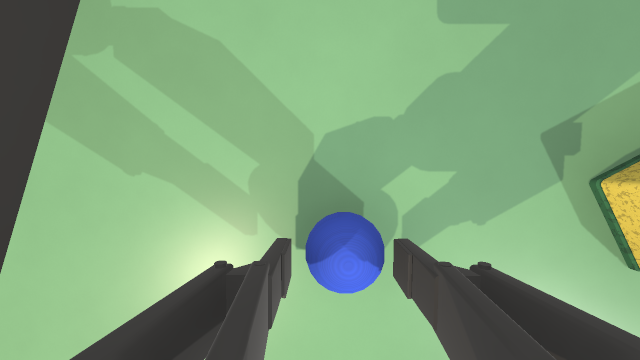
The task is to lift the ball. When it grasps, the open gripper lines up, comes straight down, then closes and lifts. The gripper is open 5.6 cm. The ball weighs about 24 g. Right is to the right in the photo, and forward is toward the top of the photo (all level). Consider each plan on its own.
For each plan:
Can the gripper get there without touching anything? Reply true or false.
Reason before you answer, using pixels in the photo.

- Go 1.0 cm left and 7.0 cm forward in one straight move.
Path of the gripper's tip: [342, 257] to [324, 128]
Height above the table: 2.0 cm to 2.0 cm
Nothing is in the way.
Answer: true

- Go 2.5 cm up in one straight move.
Path of the gripper's tip: [342, 257] to [346, 276]
Height above the table: 2.0 cm to 4.4 cm
Nothing is in the way.
Answer: true
